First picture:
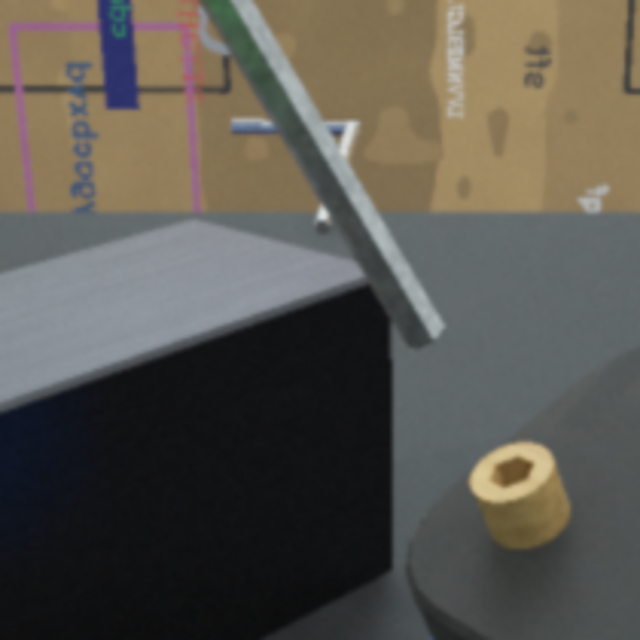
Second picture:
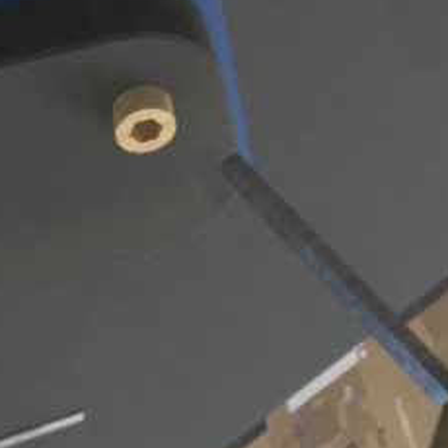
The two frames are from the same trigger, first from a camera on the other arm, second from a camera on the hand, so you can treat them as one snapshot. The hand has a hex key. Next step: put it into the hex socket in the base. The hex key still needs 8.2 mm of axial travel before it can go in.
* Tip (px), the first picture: (427, 338)
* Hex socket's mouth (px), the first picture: (511, 471)
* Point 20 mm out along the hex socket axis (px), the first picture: (419, 235)
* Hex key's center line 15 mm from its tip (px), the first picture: (316, 153)
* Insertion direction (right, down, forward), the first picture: [0.32, 0.68, 0.66]
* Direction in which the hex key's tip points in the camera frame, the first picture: [0.49, 0.75, 0.45]
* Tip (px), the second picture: (230, 164)
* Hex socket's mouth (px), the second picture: (146, 130)
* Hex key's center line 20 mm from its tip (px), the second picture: (325, 264)
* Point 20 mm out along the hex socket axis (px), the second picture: (169, 254)
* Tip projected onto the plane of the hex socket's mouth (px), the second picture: (218, 121)
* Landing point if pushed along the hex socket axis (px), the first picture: (462, 426)

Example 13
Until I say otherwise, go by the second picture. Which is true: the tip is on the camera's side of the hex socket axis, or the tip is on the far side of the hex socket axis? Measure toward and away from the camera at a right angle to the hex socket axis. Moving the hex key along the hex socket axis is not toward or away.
Far side

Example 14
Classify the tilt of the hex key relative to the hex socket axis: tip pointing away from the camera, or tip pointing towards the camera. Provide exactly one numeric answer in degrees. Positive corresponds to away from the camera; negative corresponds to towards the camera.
+1.4

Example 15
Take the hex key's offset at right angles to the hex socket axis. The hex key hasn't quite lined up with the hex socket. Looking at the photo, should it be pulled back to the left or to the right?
It should be pulled back to the left.

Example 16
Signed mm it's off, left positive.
-7 mm

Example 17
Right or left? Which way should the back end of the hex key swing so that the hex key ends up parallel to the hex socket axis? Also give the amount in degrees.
16.2 degrees left

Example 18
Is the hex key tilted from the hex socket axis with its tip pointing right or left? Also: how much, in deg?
16.2 degrees left
